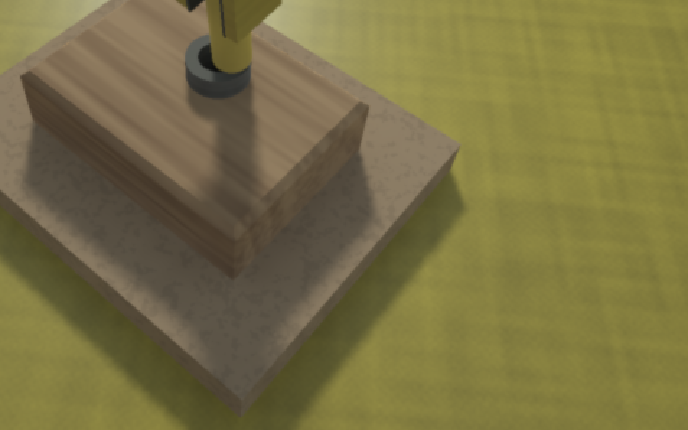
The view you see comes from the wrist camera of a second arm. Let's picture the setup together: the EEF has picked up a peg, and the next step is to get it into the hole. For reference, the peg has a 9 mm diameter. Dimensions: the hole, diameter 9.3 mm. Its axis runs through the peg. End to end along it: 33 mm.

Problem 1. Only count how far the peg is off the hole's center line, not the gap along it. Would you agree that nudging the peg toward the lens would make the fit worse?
Yes
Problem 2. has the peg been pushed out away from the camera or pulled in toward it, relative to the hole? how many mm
pulled in toward the camera, 2.0 mm
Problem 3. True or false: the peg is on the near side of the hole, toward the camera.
True
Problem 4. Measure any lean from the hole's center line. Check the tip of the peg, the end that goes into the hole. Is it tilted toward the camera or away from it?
Away from it
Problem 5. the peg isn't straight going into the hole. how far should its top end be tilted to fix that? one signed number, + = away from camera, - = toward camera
+7°
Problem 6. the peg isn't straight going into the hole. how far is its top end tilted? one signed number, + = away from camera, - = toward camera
-7°
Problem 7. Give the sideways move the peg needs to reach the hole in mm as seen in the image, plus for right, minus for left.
-3.2 mm
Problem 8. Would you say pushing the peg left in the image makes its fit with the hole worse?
No
